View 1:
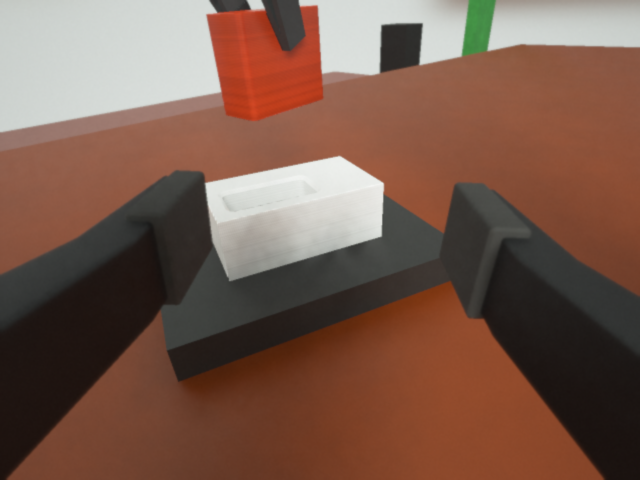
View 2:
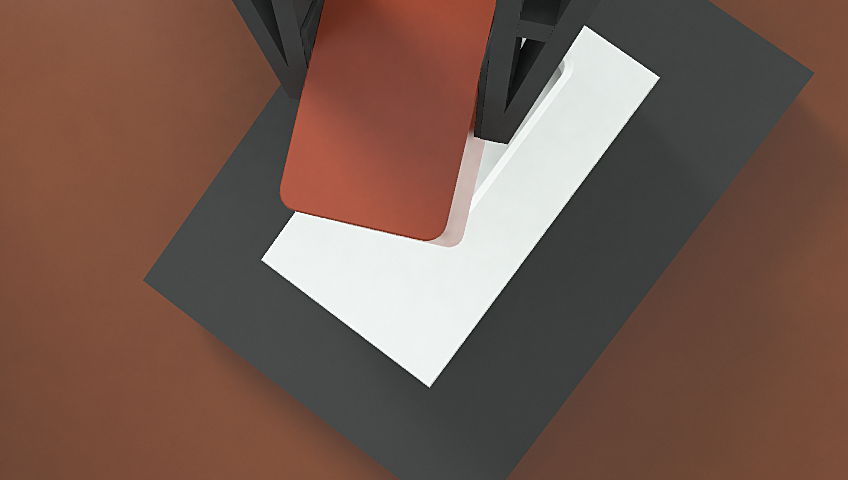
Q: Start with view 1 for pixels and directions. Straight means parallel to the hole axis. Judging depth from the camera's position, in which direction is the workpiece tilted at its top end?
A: Toward the camera's position

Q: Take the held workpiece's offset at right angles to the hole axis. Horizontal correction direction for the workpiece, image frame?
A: left

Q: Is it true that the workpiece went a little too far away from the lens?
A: Yes
